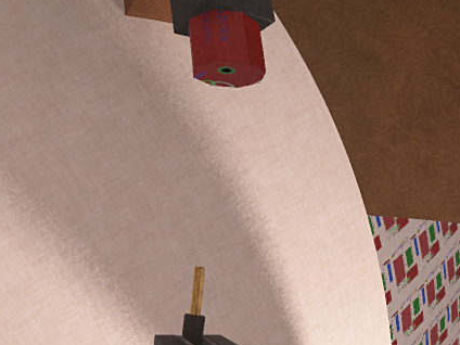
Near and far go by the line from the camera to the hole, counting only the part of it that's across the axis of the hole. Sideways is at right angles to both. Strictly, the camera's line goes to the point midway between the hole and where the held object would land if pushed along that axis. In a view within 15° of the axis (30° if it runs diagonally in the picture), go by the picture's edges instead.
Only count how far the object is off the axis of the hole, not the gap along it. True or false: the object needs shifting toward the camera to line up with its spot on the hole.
False

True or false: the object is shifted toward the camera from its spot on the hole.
True

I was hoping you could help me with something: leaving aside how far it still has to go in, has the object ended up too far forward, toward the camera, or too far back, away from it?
forward

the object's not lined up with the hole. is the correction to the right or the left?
to the right

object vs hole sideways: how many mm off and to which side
11 mm, left
